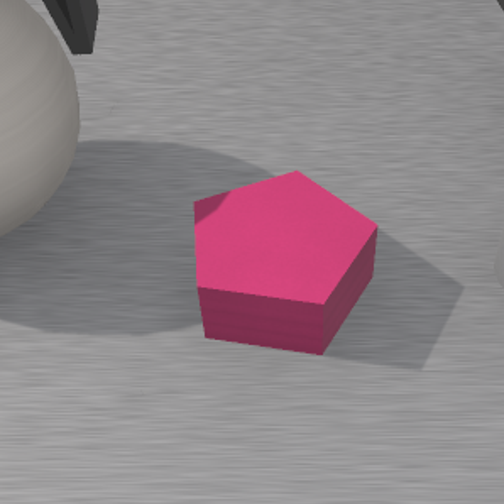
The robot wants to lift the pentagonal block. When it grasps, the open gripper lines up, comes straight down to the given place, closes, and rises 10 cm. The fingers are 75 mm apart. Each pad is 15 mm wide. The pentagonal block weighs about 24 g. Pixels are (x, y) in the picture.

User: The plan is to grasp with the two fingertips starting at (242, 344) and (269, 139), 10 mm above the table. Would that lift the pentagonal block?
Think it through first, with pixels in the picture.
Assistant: Way in: clear.
The fingers overlap it by 8 mm from their tips.
Width at the pads: 43 mm
Once gripped, the pads press on it about 20° from head-on.
Weight: about 24 g
Center of mass: (279, 261), 6 mm horizontally from the middle of where it's gripped
The pads can hold that.
Answer: Yes
